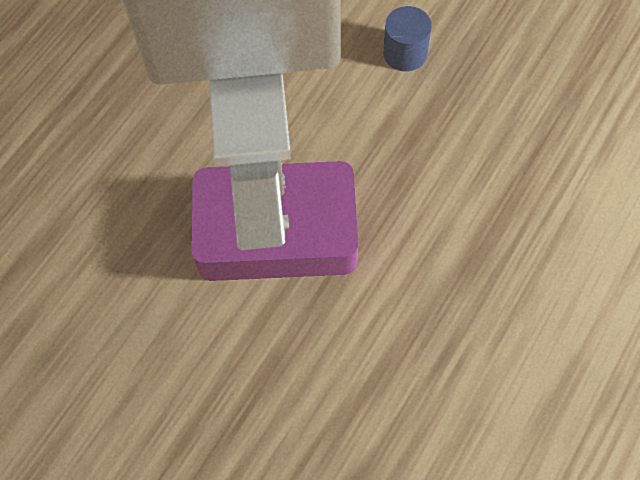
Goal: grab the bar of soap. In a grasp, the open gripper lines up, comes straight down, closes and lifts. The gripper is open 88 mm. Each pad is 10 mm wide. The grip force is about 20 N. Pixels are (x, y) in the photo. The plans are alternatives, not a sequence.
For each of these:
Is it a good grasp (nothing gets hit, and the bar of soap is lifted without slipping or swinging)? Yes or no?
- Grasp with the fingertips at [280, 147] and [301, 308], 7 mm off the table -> Yes
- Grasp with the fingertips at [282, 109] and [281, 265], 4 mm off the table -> No
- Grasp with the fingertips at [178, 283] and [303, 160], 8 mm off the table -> Yes
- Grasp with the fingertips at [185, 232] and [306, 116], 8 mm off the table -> No
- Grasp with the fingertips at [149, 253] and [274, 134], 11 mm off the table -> No
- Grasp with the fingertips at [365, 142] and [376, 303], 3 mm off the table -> No
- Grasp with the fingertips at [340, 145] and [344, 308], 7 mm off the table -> Yes
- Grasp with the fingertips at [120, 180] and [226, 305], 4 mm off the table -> No
